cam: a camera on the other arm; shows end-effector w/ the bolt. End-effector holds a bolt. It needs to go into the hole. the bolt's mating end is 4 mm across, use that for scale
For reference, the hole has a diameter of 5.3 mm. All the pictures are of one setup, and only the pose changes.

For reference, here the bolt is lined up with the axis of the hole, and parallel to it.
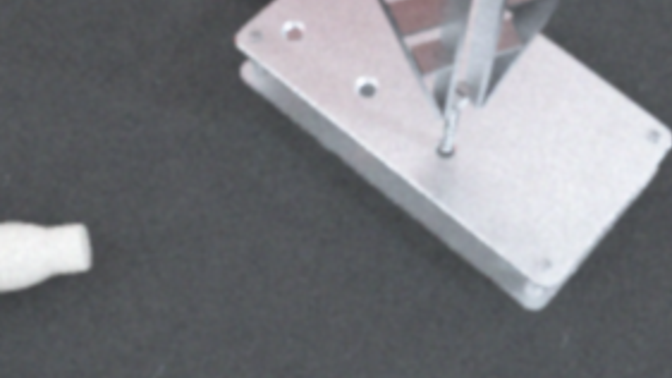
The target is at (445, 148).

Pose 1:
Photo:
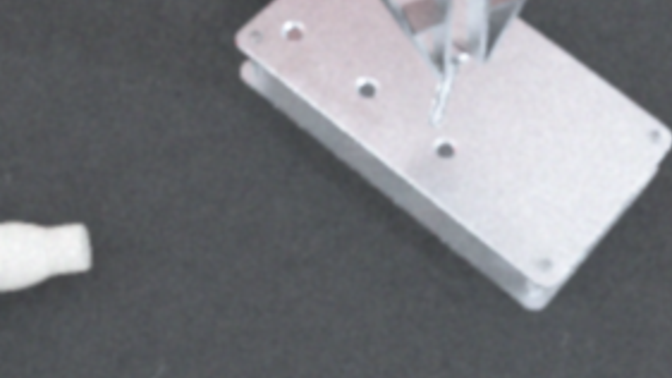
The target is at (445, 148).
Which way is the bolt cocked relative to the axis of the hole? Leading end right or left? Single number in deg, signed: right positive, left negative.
-5
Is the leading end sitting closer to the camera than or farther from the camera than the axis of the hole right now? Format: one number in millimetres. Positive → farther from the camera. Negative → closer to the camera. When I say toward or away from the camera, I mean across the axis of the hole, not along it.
1
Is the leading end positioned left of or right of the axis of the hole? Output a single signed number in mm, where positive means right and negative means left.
-5
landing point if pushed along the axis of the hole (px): (430, 143)
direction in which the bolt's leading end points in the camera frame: [-0.17, 0.58, 0.80]

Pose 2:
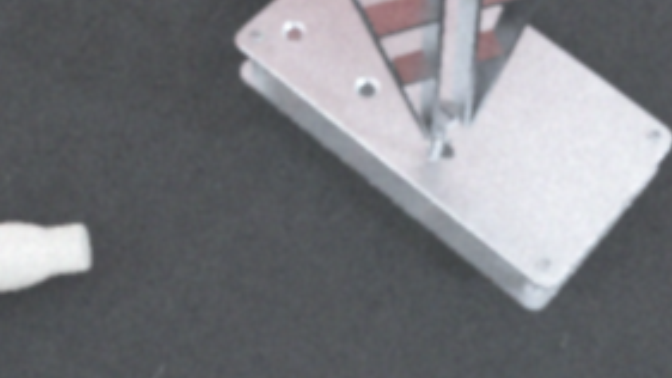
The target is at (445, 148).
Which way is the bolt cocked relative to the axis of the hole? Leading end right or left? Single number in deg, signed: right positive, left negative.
-3
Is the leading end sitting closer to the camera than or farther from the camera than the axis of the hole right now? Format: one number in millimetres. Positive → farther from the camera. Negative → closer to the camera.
-4
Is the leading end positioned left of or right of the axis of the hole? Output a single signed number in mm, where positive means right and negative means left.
-4
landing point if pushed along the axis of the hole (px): (431, 157)
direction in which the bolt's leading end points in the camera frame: [-0.08, 0.33, 0.94]

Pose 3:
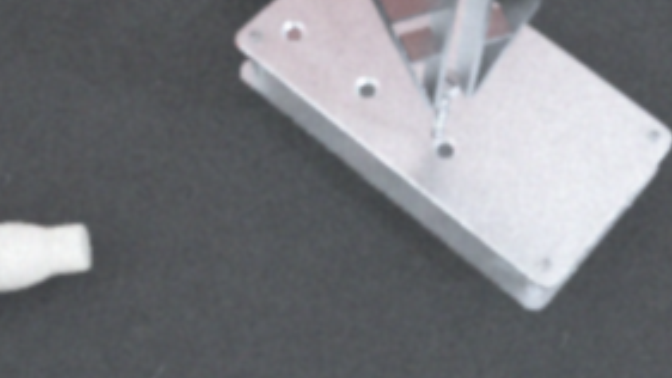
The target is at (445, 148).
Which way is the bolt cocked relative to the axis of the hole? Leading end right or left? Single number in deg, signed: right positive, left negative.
0
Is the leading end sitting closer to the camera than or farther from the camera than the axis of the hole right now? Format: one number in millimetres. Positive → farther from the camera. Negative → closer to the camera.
1
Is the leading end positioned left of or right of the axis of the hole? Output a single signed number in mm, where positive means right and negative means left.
-3
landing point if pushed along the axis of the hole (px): (435, 143)
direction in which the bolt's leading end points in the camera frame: [-0.05, 0.41, 0.91]

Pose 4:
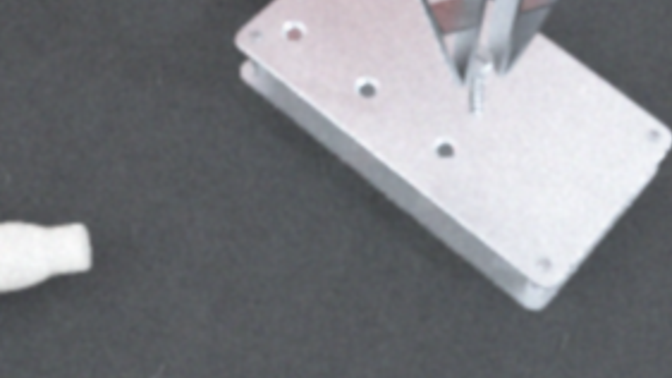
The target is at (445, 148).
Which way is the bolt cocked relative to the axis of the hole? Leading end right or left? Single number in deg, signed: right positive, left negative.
5
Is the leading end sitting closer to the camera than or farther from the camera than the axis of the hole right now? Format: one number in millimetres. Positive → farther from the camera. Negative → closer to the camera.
2
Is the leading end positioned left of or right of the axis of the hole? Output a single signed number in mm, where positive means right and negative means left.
6
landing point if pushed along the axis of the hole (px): (467, 148)
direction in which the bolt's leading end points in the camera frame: [0.06, 0.32, 0.94]

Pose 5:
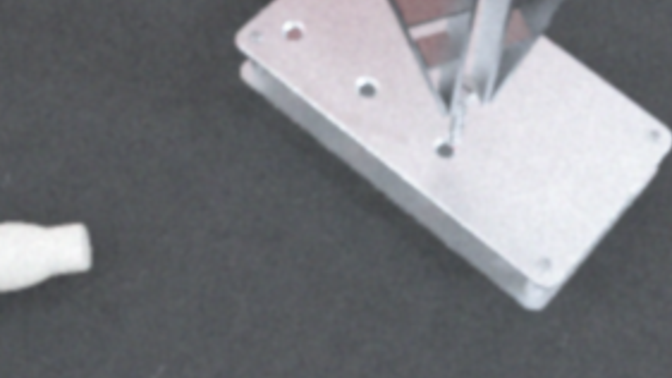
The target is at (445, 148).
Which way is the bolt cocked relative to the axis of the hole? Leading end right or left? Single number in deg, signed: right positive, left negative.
1
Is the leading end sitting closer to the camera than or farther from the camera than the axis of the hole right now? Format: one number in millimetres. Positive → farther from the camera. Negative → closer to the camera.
-3
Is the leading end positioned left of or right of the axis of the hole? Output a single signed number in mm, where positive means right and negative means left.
2
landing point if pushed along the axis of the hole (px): (450, 159)
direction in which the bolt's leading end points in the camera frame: [-0.02, 0.38, 0.92]

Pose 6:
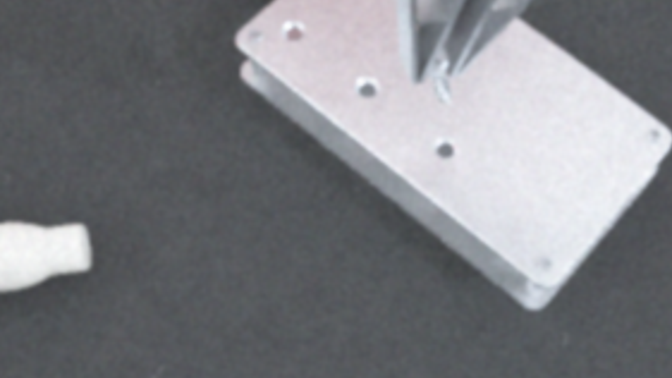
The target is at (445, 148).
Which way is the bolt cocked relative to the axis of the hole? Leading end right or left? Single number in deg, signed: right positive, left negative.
9
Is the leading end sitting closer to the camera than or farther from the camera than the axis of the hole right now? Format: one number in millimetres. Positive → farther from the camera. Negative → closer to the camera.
2
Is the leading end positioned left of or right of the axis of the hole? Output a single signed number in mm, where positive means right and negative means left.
-3
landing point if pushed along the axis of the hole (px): (438, 139)
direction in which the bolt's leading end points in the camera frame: [0.16, 0.21, 0.97]

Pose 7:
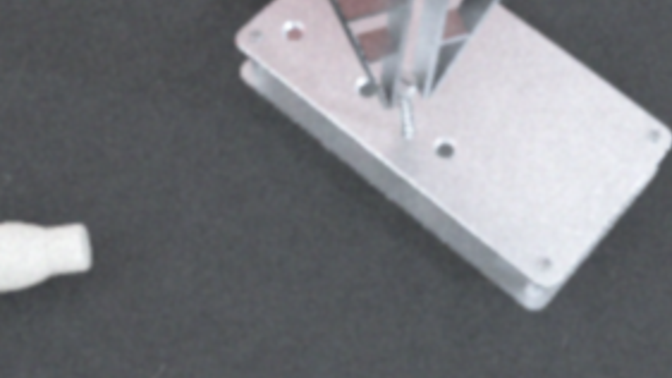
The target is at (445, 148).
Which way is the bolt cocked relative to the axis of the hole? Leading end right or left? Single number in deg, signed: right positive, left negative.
5
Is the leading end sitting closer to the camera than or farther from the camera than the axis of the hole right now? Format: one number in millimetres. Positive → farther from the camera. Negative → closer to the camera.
3
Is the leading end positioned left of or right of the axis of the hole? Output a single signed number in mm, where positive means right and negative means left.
-11
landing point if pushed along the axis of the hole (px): (408, 133)
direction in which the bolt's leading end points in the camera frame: [0.05, 0.38, 0.92]
